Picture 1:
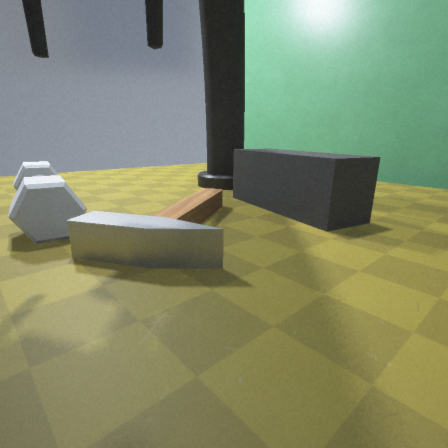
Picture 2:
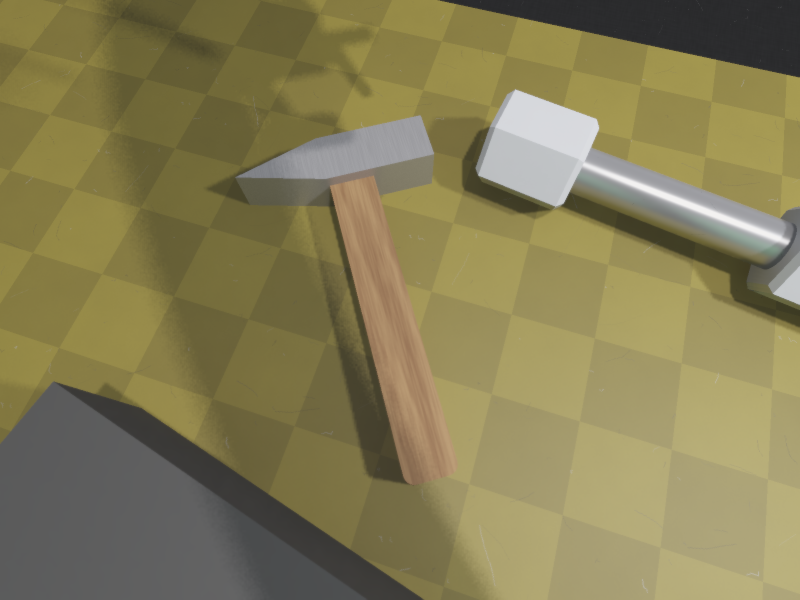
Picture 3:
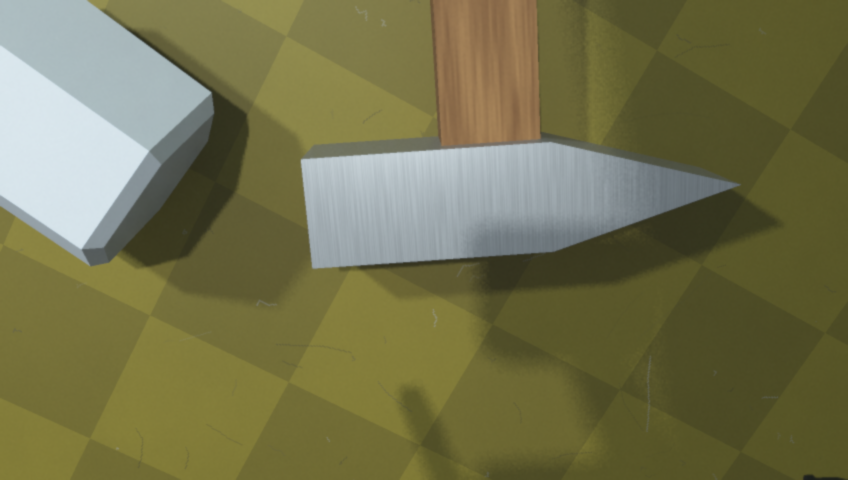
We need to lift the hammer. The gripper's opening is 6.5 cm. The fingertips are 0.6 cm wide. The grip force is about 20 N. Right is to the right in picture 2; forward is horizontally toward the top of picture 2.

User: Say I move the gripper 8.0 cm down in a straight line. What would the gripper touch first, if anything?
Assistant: Nothing
